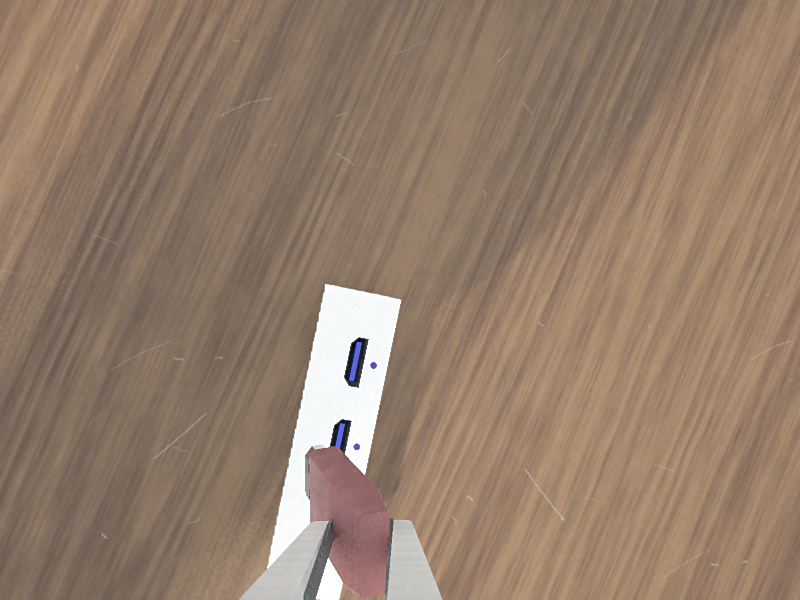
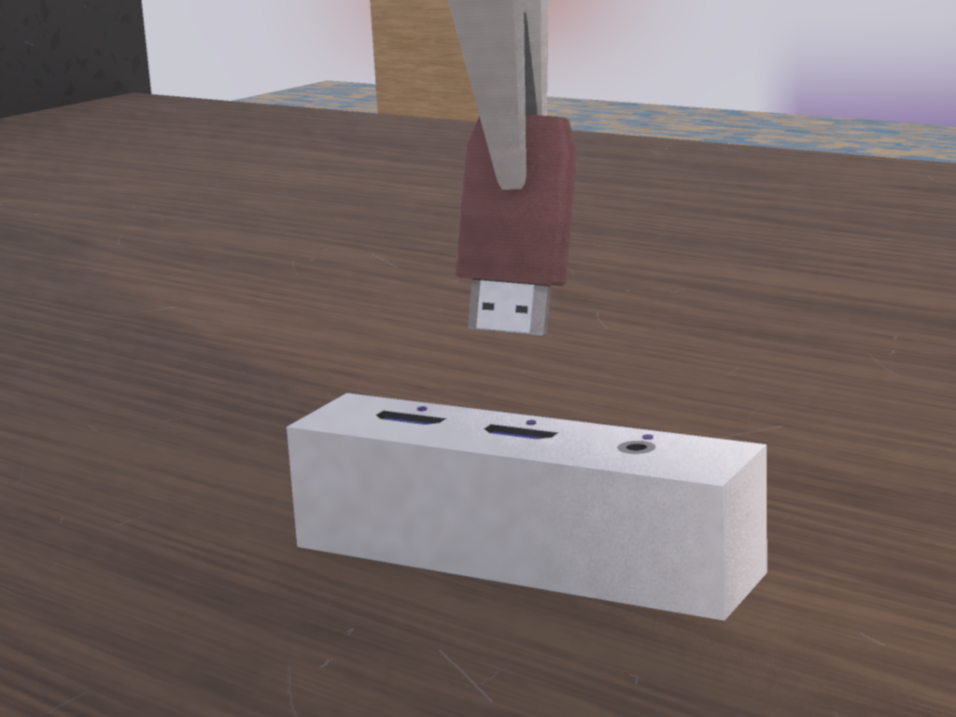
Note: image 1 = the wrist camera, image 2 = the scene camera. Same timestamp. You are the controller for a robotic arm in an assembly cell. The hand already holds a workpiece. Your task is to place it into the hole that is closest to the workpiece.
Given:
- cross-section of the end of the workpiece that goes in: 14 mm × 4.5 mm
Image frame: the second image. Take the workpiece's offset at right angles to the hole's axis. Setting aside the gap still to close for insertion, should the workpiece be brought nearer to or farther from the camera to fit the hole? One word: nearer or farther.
farther
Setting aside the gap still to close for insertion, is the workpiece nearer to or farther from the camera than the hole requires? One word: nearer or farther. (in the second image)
nearer
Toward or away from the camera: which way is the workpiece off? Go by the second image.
Toward the camera
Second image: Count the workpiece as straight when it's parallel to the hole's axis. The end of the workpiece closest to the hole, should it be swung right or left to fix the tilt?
It should be swung right.
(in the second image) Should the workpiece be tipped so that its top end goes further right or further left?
left
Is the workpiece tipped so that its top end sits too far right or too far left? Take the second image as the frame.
right
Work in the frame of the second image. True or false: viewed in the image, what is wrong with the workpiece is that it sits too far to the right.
False
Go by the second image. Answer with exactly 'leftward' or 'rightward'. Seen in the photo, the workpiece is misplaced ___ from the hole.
leftward
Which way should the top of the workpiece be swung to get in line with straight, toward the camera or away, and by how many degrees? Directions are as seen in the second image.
Toward the camera, 15°
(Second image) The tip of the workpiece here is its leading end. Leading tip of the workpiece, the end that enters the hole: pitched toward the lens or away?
Toward the lens
